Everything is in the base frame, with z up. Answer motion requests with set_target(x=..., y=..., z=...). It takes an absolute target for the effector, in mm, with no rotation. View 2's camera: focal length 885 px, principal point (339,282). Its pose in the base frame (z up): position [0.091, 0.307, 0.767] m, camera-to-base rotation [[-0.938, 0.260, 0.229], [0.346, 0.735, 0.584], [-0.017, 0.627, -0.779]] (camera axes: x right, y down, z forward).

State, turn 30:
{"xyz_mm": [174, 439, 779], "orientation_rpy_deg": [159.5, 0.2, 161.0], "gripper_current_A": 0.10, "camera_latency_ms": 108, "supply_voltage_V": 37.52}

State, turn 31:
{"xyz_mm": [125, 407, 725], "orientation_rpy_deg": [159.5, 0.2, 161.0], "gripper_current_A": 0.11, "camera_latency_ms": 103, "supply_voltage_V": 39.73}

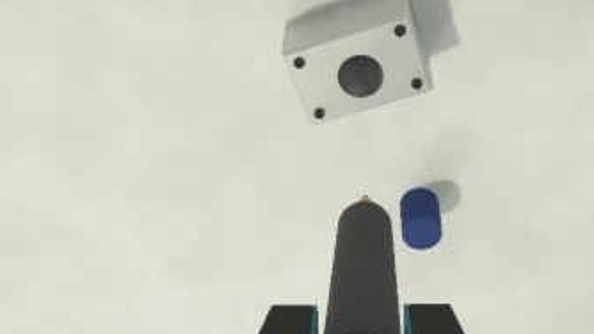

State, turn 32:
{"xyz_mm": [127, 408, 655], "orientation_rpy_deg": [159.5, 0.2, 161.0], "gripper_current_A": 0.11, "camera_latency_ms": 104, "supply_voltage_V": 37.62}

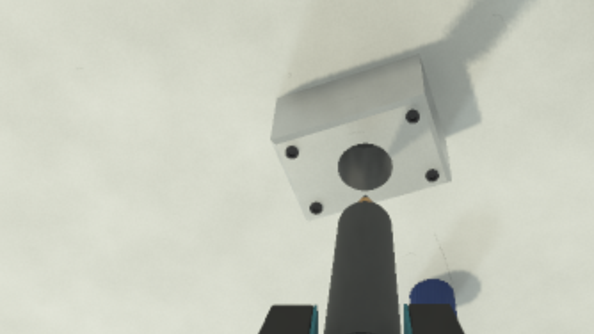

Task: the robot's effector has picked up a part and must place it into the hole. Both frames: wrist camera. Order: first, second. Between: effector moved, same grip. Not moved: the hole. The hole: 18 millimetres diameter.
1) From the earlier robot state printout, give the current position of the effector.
[127, 408, 655]
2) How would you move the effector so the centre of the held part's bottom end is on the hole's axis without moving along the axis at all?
set_target(x=127, y=408, z=655)
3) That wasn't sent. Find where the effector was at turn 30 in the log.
[174, 439, 779]
